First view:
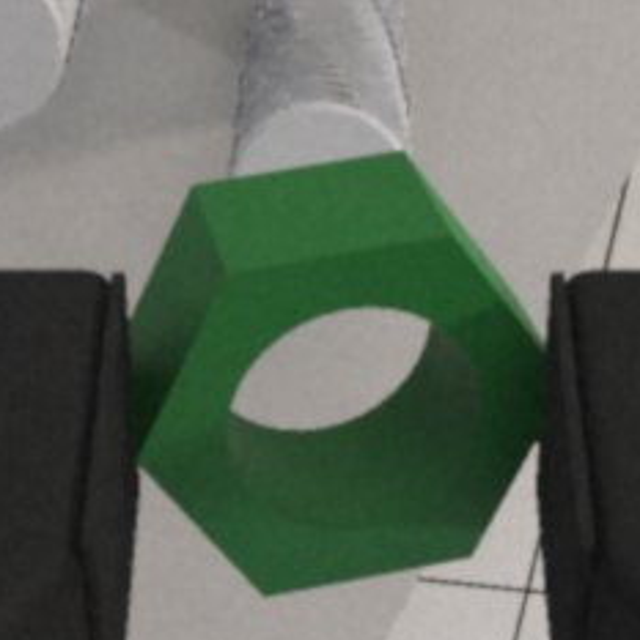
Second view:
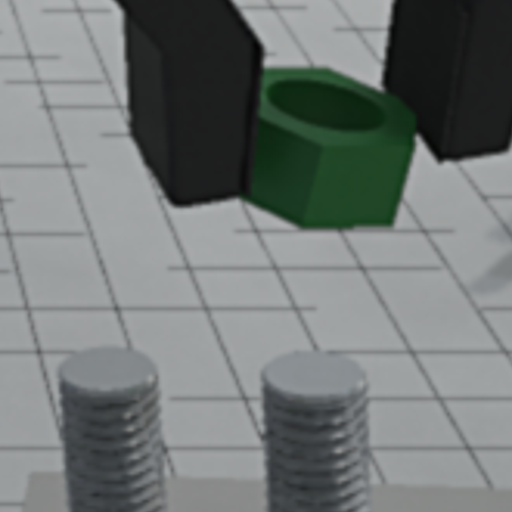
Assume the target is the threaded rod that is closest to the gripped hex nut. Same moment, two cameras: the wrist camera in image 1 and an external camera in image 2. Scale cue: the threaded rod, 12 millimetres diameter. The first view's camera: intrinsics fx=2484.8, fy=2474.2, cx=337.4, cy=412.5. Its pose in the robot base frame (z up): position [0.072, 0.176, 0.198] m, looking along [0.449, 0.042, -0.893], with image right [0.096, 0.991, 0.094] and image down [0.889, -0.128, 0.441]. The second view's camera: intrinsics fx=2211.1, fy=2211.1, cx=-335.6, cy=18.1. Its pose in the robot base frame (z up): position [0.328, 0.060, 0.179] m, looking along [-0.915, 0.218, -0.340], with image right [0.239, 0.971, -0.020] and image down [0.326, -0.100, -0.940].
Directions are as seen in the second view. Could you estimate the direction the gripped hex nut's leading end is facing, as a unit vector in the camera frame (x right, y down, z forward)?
[-0.11, 0.91, 0.40]
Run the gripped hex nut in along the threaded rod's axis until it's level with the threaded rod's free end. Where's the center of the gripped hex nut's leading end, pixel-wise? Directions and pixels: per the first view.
[317, 189]
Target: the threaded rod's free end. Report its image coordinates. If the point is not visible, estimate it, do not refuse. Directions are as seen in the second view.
[313, 372]
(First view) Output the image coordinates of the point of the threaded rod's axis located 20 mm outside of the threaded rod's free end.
[317, 311]
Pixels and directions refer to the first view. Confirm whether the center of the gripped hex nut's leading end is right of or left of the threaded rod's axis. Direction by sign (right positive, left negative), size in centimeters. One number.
-0.02
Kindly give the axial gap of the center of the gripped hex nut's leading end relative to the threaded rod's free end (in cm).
2.29 cm
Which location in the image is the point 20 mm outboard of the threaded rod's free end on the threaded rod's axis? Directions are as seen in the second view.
[307, 211]
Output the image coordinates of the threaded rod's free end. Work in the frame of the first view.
[321, 193]
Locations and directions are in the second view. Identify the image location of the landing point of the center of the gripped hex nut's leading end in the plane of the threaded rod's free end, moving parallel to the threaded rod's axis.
[310, 371]
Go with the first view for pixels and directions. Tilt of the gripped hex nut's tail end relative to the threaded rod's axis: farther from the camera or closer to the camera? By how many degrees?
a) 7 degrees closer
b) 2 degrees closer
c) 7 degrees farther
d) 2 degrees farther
c
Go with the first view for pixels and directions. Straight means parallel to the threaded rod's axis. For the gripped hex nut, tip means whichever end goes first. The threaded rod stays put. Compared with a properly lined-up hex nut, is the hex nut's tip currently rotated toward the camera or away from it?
The tip is rotated 7° toward the camera.
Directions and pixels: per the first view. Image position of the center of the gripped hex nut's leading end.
[312, 325]
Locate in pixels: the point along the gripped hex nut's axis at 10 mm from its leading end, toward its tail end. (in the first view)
[354, 420]
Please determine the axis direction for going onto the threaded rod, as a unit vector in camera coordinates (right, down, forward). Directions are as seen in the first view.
[0.00, -0.40, 0.92]
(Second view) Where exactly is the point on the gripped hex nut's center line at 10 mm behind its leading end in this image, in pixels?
[324, 106]
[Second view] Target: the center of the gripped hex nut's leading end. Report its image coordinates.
[303, 187]
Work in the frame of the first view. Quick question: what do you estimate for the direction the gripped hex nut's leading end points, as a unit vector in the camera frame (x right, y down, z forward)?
[-0.22, -0.50, 0.84]
